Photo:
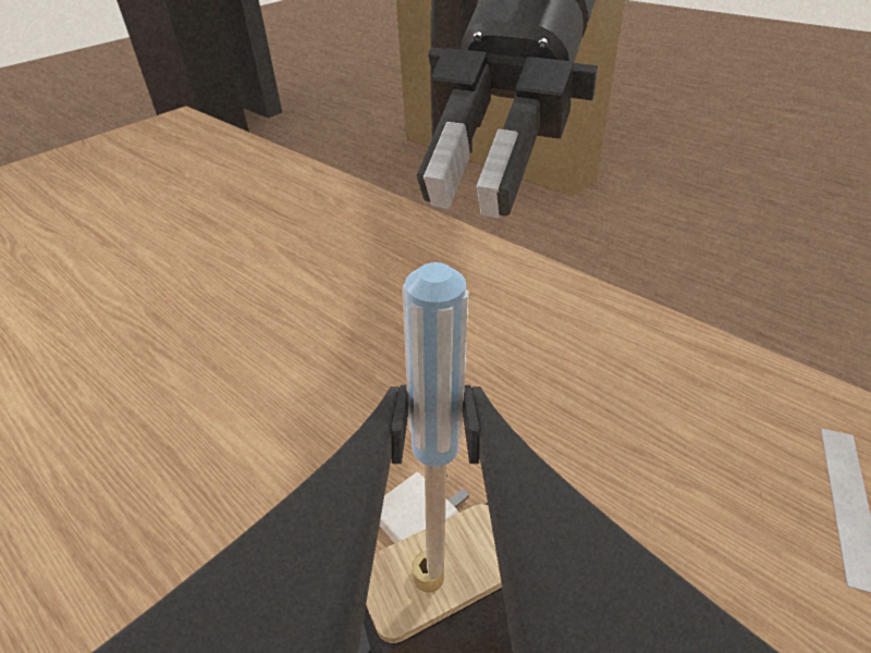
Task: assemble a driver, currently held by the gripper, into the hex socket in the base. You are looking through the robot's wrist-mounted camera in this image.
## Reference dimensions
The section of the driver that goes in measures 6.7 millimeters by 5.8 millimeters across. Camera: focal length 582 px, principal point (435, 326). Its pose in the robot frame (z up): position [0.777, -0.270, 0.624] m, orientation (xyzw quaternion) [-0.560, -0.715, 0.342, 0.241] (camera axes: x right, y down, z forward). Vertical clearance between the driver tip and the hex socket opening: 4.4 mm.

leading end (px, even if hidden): (435, 570)
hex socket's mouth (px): (427, 565)
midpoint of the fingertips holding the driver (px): (435, 399)
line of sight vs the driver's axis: 26°
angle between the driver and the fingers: 60°
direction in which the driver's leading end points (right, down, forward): [0.00, 0.76, 0.66]
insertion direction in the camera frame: [0.04, 0.76, 0.65]
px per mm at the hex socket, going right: 2.6
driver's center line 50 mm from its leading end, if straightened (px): (429, 493)
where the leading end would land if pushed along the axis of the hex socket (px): (435, 576)

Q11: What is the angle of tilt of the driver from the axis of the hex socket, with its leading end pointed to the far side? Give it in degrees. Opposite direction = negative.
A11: 1

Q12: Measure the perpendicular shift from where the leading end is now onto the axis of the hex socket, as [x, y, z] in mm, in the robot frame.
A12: [-3.2, -4.0, 0.0]

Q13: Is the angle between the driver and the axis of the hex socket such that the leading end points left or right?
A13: left

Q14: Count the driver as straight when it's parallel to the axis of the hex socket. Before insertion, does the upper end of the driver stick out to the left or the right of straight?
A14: right

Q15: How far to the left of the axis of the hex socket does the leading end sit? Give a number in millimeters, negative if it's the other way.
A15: -3

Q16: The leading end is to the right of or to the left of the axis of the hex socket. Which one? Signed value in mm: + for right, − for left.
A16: 3

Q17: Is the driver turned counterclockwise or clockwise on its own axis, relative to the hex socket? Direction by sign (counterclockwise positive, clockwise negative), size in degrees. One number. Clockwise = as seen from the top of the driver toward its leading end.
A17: -15

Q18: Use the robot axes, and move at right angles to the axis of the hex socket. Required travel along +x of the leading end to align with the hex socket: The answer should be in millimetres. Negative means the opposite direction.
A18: -3

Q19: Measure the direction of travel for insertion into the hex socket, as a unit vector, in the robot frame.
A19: [0.00, 0.00, -1.00]

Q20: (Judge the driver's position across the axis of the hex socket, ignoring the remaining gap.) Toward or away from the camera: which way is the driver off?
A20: Toward the camera

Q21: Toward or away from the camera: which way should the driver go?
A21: Away from the camera

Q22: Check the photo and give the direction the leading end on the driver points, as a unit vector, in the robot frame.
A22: [0.00, -0.04, -1.00]
